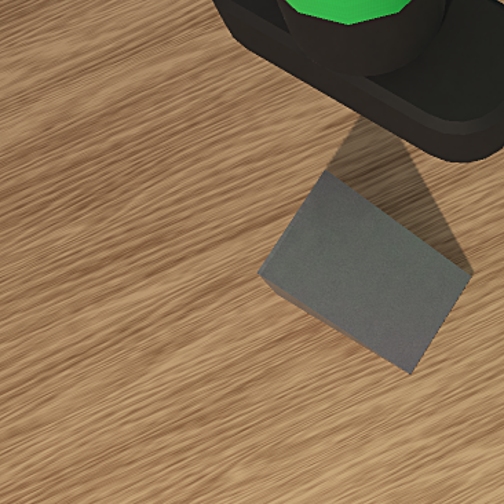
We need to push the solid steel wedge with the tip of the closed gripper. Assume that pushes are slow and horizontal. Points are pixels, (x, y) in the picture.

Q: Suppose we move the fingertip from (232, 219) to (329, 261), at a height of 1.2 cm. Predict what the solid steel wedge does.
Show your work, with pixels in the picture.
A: In the picture, it goes mostly right.
The center of mass is at (350, 266).
The push's line passes through the center of mass.
Pushing right, through the center of mass, slides it with almost no turn.
Answer: It slides along with almost no turn.
